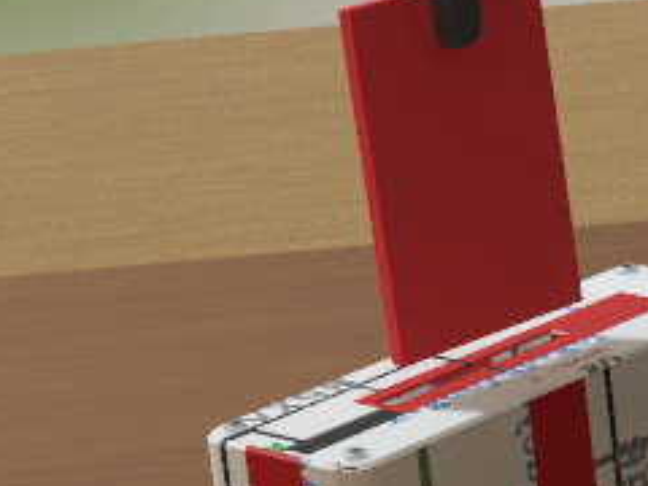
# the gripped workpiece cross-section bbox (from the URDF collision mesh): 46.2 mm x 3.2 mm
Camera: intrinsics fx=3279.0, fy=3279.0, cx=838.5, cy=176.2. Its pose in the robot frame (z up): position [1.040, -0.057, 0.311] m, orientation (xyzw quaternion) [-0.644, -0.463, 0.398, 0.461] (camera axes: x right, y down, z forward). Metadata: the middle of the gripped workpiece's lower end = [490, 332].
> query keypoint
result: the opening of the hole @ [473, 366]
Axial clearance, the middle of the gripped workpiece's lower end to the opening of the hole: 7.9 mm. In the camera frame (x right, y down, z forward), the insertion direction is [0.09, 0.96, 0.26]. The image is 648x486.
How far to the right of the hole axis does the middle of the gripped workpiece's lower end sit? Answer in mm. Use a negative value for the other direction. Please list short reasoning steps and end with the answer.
Lower end at [490, 332], hole at [473, 366]
Gap along the axis ≈ 7.9 mm
Pushed straight in, it lands at [494, 371]
Its miss has a component of 20.3 px right
Scale that way ≈ 5.17 px/mm
Offset = 20.3 / 5.17 = 3.9 mm
=> 3.9
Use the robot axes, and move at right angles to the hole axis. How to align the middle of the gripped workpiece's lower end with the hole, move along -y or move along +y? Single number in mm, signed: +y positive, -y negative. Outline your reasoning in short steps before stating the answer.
Move right ≈ -3.9 mm, along [0.12, 0.99, 0.00]
Move to the far side ≈ 4.7 mm, along [-0.99, 0.12, 0.00]
y: -3.9 × 0.99 + 4.7 × 0.12 = -3.3 mm
=> -3.3
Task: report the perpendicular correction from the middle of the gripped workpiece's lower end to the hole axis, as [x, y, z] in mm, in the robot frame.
[-5.1, -3.4, 0.0]
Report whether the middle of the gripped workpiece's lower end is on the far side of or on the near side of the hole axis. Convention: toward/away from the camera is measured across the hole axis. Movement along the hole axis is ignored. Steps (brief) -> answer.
Lower end at [490, 332], hole at [473, 366]
Gap along the axis ≈ 7.9 mm
Pushed straight in, it lands at [494, 371]
Its miss has a component of 7.3 px to the near side
Scale that way ≈ 1.56 px/mm
Offset = 7.3 / 1.56 = 4.7 mm
=> near side
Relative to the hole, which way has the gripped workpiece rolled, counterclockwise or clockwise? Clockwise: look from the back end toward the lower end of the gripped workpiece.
clockwise
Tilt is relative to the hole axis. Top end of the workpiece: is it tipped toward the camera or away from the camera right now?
away
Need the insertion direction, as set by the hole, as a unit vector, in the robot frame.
[0.00, 0.00, -1.00]
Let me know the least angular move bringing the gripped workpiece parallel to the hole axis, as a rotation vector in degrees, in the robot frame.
[-1, 2, 0]
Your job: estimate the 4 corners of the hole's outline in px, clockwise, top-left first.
[378, 401], [550, 330], [564, 333], [392, 404]
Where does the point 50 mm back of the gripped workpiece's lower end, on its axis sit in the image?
[453, 81]
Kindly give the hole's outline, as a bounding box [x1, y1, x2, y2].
[378, 330, 564, 404]
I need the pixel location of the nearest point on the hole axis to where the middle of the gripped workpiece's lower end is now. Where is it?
[469, 328]
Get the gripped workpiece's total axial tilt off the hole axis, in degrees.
2°
